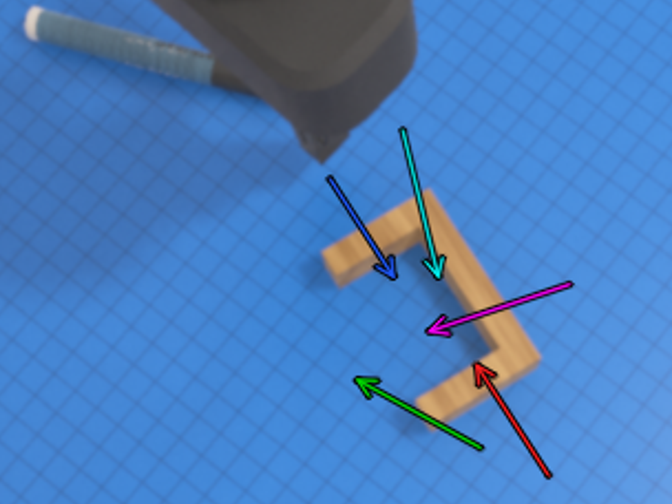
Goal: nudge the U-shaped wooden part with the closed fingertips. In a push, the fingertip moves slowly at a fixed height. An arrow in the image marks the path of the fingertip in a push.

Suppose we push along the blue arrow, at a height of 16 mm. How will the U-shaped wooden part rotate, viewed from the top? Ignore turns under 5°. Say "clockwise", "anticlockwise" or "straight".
anticlockwise
